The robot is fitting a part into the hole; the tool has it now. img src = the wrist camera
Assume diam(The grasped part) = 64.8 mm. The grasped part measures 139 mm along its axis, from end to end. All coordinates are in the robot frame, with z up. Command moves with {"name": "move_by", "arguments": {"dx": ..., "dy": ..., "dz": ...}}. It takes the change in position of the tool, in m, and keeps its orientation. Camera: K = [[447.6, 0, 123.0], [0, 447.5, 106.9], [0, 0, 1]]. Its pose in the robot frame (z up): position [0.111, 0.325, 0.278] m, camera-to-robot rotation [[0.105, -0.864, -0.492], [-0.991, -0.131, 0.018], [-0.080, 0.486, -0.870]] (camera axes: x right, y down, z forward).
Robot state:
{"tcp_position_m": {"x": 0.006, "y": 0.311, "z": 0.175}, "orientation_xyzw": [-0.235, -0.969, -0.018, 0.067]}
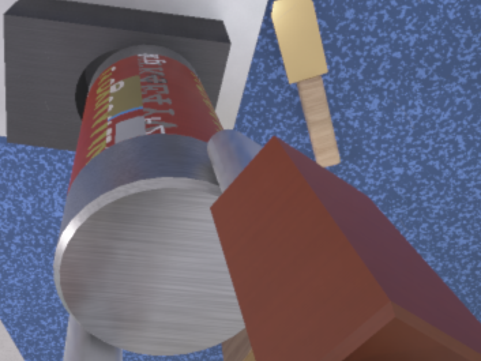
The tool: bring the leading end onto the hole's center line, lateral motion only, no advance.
{"name": "move_by", "arguments": {"dx": -0.006, "dy": 0.007, "dz": 0.000}}

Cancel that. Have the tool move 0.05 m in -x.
{"name": "move_by", "arguments": {"dx": -0.050, "dy": 0.000, "dz": 0.000}}
